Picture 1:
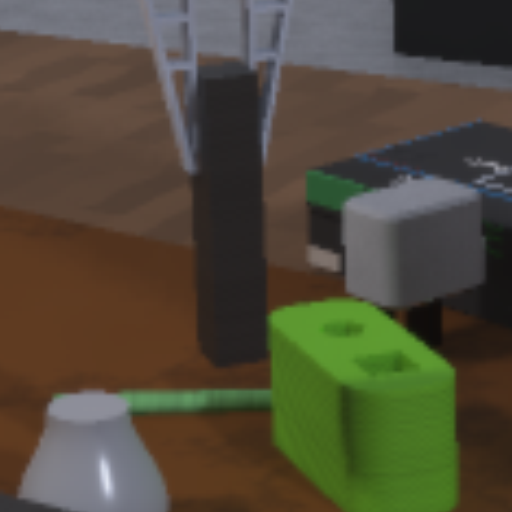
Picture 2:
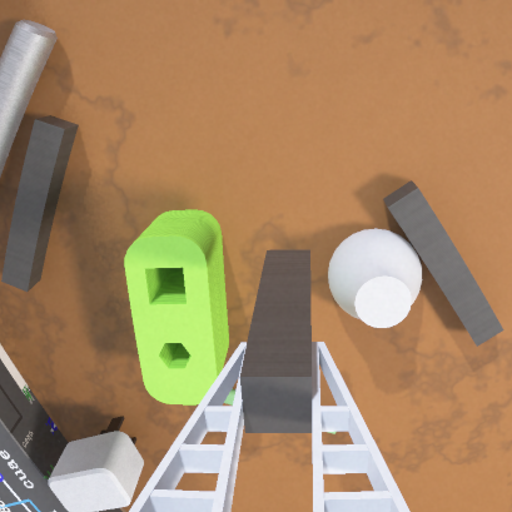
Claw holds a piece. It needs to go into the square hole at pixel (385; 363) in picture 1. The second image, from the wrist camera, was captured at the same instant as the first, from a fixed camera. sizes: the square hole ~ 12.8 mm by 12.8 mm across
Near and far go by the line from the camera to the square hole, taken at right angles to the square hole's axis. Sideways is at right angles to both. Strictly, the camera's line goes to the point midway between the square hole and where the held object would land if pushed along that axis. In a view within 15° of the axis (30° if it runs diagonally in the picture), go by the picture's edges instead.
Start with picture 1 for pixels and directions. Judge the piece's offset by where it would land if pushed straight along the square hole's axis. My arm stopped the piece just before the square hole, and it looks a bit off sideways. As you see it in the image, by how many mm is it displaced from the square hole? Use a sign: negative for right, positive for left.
+34.5 mm
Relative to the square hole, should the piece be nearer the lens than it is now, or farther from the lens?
Farther
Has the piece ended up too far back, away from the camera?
No
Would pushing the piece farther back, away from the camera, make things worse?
No
